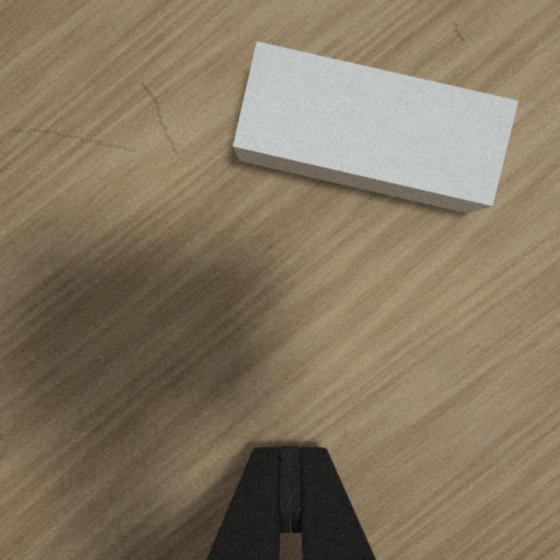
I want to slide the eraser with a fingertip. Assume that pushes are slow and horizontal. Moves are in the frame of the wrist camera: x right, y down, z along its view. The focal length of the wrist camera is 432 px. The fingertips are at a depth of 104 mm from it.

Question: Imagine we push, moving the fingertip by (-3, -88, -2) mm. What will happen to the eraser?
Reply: It slides, and turns clockwise by about 35° (seen from above).
